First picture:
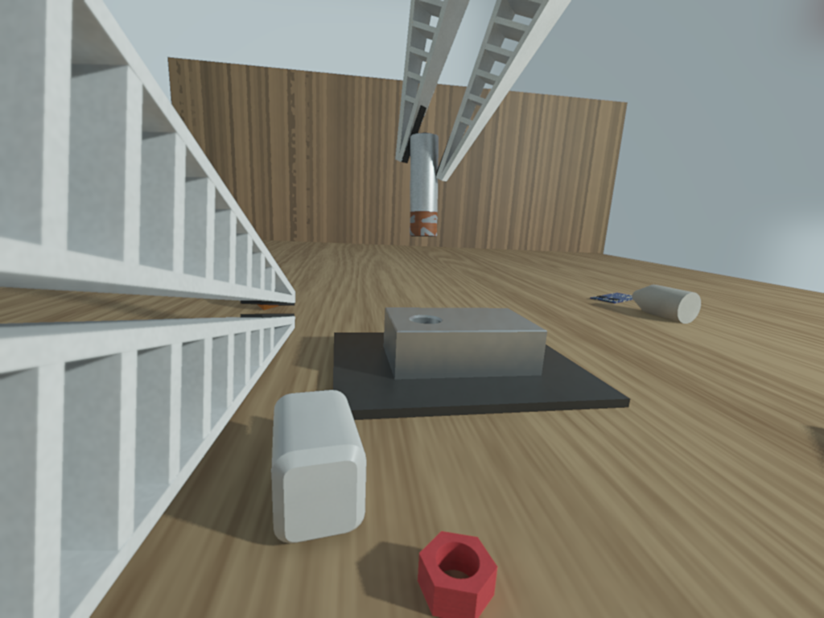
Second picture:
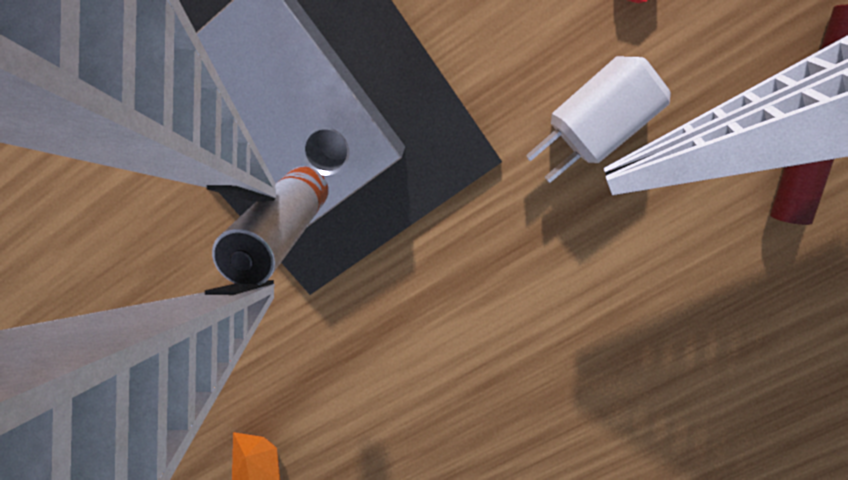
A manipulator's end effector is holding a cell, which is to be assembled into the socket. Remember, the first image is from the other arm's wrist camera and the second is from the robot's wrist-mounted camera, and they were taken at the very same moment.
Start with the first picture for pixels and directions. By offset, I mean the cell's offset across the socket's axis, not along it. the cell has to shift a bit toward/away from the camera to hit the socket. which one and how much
away, 1.6 mm

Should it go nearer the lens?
No

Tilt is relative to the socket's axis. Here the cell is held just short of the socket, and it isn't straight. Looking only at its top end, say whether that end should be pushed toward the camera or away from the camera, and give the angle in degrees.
Toward the camera, 4°
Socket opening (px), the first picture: [425, 319]
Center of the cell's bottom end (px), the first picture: [423, 236]
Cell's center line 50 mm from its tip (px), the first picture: [424, 136]
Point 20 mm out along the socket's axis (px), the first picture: [428, 283]
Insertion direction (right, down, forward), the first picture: [-0.05, 0.97, 0.23]
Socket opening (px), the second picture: [325, 151]
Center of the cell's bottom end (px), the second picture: [306, 188]
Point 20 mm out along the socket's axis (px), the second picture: [314, 161]
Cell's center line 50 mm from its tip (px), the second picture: [242, 259]
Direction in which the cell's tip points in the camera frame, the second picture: [0.07, -0.41, 0.91]
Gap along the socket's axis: 45.4 mm
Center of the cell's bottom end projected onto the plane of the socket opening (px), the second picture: [333, 159]
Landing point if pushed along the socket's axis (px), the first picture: [418, 319]

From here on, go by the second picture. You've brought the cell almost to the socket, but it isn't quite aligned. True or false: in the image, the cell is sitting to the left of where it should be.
False

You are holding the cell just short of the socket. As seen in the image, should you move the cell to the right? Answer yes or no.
No
